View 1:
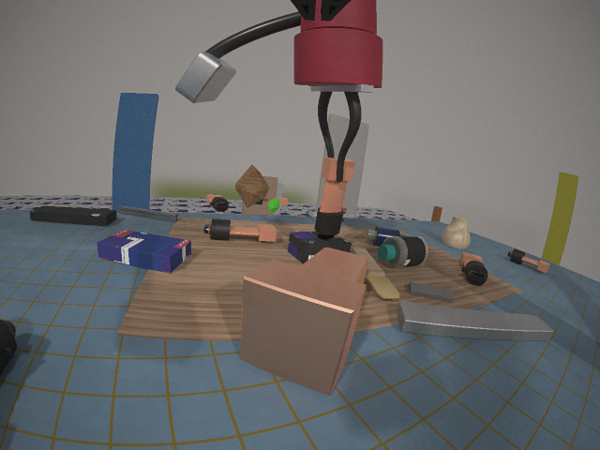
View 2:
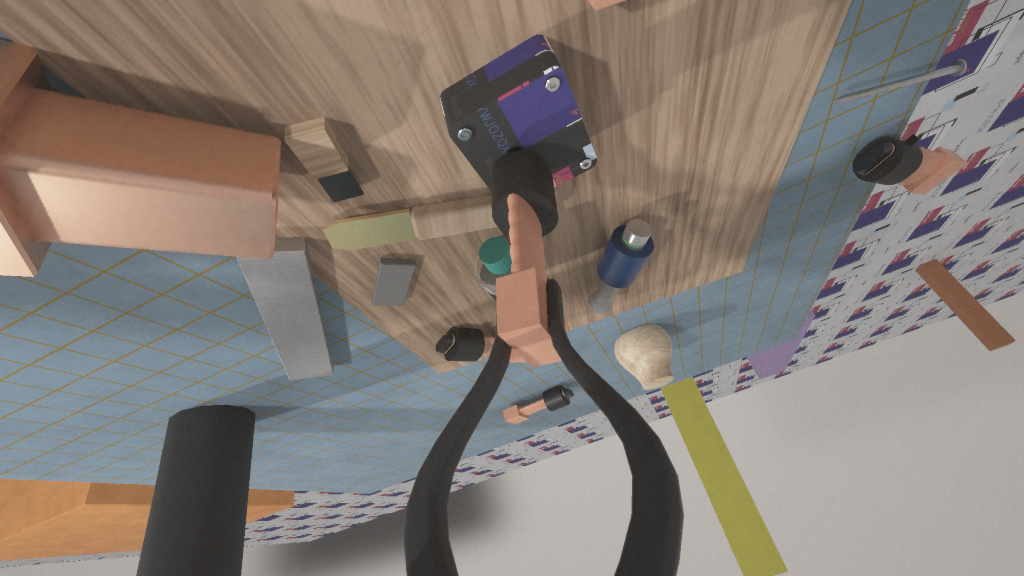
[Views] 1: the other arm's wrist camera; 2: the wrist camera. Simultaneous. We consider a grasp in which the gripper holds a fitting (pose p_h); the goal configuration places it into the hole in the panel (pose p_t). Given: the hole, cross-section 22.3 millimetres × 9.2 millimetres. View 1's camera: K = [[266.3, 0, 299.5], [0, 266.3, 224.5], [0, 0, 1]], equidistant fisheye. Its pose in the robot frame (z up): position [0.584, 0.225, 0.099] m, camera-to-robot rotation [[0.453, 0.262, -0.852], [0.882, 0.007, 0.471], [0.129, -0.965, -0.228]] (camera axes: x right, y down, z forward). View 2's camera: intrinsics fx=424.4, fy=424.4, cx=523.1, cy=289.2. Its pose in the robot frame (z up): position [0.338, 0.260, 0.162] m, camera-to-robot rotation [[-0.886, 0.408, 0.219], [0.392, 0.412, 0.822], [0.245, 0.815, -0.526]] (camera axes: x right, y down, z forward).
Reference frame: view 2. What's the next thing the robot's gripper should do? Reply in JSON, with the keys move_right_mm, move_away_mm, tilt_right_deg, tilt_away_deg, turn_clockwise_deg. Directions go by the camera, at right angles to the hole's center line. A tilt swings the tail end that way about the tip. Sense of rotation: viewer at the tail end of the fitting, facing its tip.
{"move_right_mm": 0.7, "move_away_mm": 7.0, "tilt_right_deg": 10, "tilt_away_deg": 3, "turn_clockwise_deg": -1}
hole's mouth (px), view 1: [330, 239]
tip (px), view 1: [325, 237]
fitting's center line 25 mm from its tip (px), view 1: [329, 215]
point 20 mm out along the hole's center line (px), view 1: [333, 221]
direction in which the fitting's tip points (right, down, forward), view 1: [-0.13, 0.90, 0.41]
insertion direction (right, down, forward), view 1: [-0.13, 0.97, 0.23]
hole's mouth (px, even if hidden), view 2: [525, 171]
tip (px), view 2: [521, 163]
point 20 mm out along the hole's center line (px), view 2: [537, 203]
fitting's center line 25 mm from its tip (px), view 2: [524, 207]
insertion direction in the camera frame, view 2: [-0.25, -0.81, 0.53]
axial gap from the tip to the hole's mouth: 2 mm
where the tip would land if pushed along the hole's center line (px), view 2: [519, 159]
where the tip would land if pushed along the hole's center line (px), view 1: [325, 239]
